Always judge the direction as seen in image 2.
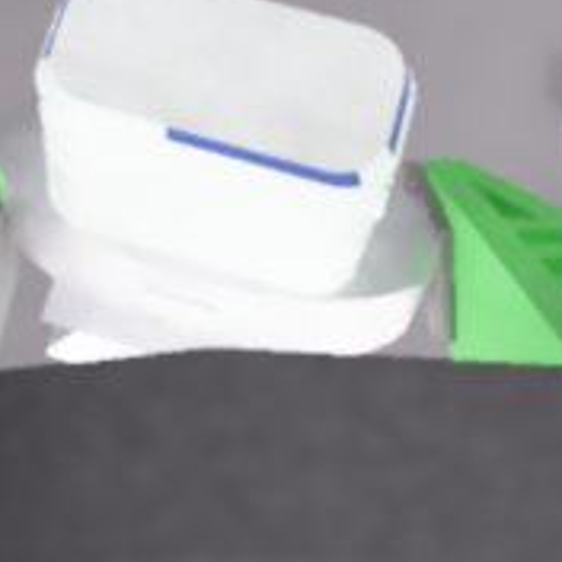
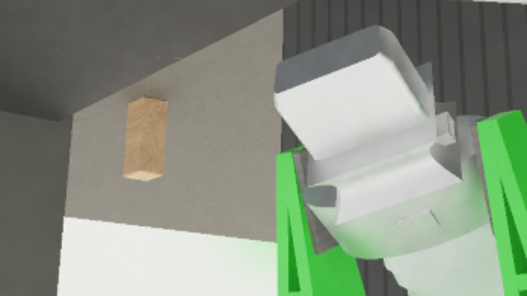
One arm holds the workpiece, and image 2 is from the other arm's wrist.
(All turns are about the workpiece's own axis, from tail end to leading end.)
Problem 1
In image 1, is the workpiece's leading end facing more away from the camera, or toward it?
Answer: away
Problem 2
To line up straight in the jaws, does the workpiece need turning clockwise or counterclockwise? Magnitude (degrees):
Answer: clockwise, 18.2°
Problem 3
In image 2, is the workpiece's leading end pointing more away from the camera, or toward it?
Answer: toward
